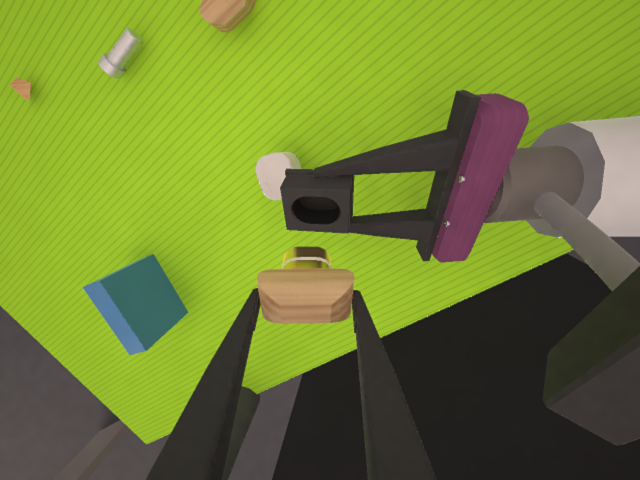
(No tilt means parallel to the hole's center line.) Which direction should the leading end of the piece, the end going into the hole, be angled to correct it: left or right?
right

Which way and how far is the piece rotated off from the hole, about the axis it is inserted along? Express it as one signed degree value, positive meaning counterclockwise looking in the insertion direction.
-2.8°

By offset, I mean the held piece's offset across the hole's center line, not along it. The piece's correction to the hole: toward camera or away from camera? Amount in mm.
Toward camera, 16.9 mm.

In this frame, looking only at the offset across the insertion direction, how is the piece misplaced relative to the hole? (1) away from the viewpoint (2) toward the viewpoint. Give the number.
1

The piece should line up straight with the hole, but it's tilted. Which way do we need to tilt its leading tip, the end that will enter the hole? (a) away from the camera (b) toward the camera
b
